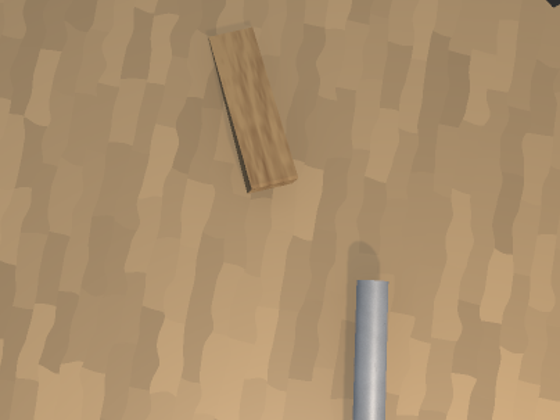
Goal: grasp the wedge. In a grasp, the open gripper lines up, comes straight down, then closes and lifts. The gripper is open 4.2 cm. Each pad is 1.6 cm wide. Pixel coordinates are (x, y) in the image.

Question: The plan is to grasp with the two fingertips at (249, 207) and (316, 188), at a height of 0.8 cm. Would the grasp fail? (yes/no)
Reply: yes
